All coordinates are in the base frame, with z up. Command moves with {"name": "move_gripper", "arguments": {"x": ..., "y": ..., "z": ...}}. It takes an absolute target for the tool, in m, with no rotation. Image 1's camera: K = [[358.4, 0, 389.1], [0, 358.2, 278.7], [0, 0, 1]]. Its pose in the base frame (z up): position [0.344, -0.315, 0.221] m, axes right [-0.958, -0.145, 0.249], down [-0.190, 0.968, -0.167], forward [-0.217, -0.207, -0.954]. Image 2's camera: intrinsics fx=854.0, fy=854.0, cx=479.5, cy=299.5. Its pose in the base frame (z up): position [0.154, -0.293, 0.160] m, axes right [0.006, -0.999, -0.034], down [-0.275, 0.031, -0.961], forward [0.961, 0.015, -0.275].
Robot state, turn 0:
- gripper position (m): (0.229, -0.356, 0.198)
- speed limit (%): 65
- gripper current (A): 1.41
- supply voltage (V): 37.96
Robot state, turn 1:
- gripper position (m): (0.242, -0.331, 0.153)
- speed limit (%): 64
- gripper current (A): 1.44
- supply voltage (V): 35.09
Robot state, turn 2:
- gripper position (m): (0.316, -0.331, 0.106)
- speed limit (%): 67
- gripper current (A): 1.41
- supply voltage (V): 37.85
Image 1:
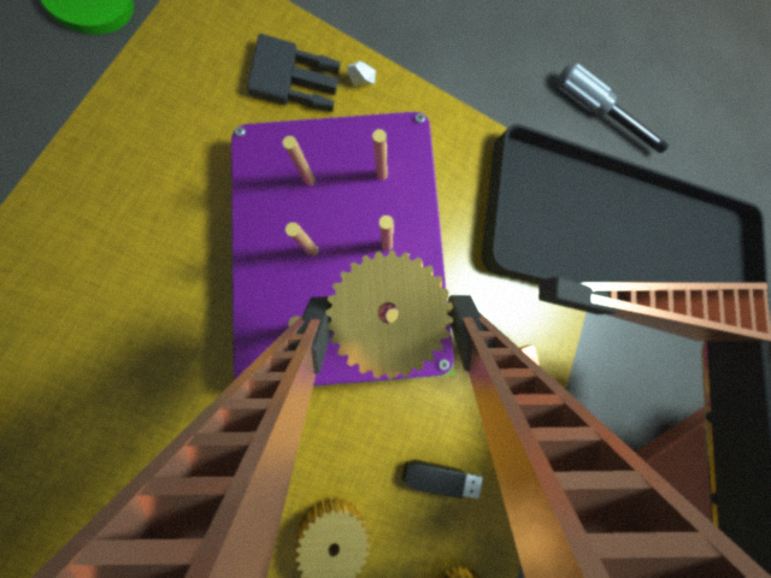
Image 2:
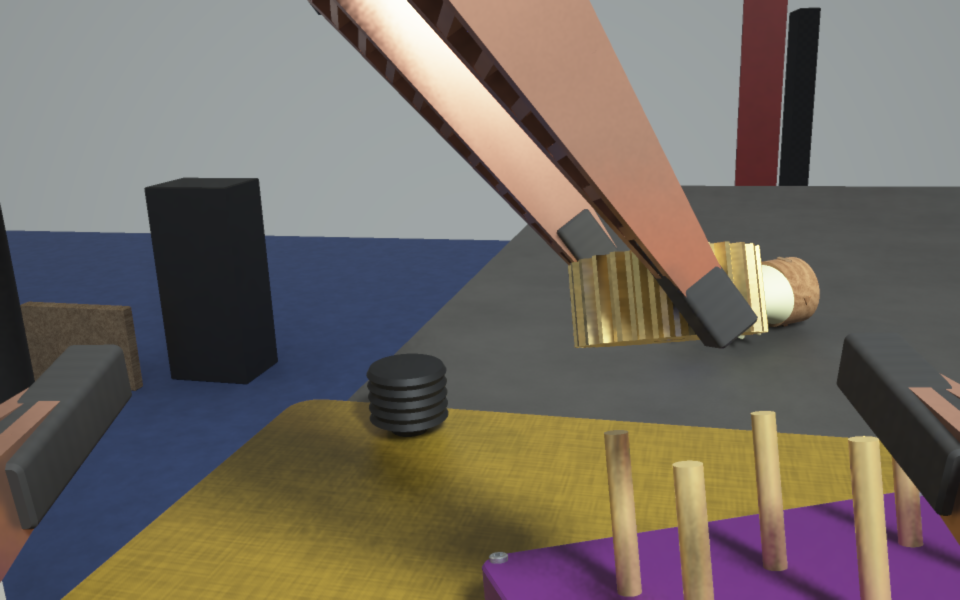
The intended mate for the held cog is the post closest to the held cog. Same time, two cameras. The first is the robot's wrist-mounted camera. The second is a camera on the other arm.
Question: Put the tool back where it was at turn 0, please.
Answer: {"name": "move_gripper", "arguments": {"x": 0.229, "y": -0.356, "z": 0.198}}
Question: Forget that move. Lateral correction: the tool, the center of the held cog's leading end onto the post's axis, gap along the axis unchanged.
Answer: {"name": "move_gripper", "arguments": {"x": 0.316, "y": -0.333, "z": 0.106}}
